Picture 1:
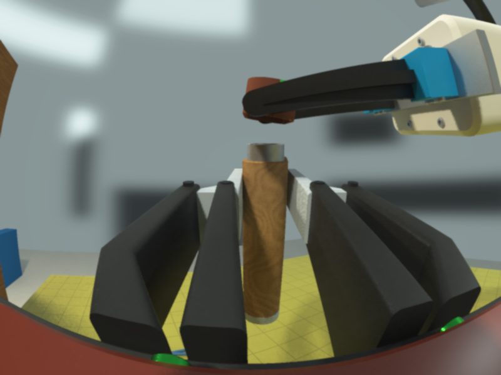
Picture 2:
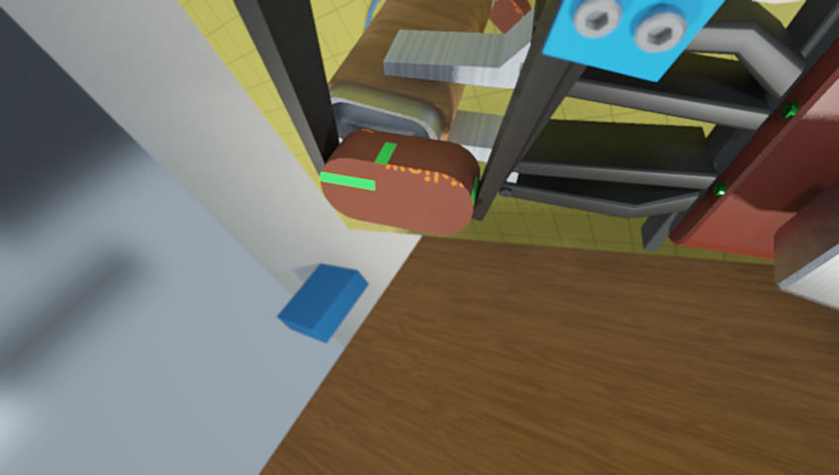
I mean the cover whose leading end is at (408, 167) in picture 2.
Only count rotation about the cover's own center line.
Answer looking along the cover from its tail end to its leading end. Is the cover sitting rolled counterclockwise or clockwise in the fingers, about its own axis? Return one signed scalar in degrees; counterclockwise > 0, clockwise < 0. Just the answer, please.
+7
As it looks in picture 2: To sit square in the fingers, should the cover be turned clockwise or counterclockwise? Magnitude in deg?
7° clockwise
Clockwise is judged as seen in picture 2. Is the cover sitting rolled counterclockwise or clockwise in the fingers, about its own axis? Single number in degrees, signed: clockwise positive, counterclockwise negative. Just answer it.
-7
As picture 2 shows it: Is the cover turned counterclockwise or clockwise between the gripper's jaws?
counterclockwise
